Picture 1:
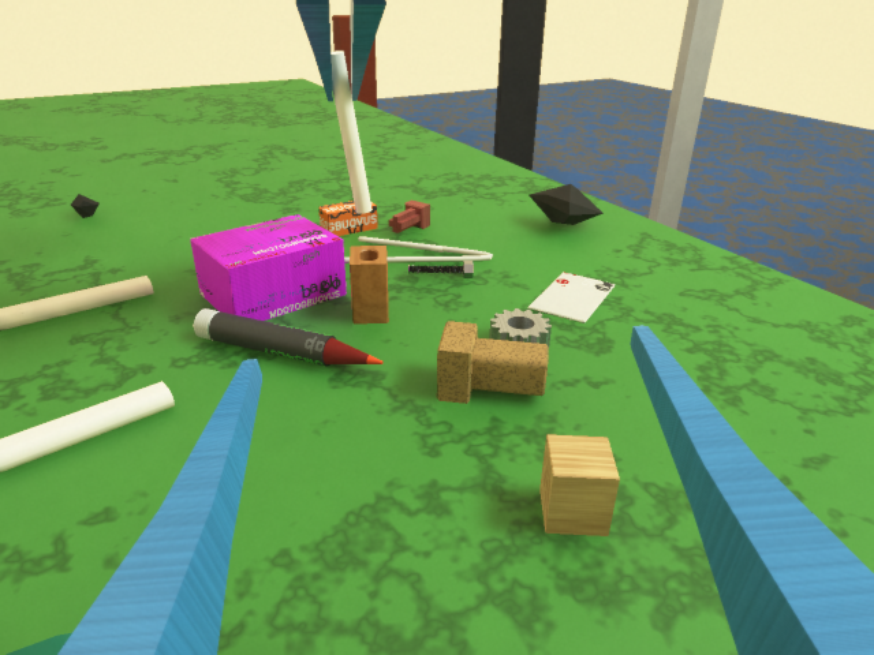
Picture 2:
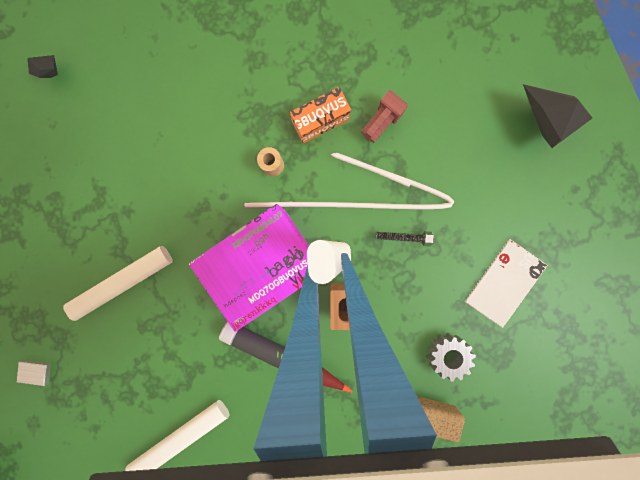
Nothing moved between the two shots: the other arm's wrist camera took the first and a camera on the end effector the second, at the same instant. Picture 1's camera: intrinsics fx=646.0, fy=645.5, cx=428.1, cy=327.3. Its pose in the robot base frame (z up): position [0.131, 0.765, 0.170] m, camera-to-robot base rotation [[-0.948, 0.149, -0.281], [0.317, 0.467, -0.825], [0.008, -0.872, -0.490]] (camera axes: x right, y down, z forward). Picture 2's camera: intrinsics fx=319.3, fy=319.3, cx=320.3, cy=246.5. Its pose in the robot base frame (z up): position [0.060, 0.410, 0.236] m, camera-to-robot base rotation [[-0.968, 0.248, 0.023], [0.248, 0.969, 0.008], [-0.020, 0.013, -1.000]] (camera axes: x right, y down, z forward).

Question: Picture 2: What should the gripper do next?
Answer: Swing the gripped oblong piece's rear end 8° right, pivoting on its tip. Turn it 5° clockwise, as seen from its rear end. Shift the gripped oblong piece 2.6 mm right and 35.4 mm toward the bottom of the picture. Then slide it straight in.
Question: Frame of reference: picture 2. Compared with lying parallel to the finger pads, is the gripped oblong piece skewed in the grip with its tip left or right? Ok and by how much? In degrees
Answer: Right, 8°
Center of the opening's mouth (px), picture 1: [368, 254]
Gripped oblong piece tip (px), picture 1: [363, 209]
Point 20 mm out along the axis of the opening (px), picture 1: [367, 218]
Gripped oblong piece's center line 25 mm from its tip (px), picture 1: [355, 166]
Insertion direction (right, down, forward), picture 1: [-0.01, 0.87, 0.49]
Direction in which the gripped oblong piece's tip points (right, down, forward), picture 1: [0.13, 0.86, 0.49]
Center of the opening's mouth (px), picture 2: [346, 310]
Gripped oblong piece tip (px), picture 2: [343, 254]
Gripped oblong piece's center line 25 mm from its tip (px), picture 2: [338, 256]
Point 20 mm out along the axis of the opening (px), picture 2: [348, 317]
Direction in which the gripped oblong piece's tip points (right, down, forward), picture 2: [0.16, 0.00, 0.99]
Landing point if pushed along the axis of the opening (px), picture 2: [342, 253]
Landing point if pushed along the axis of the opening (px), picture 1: [364, 230]
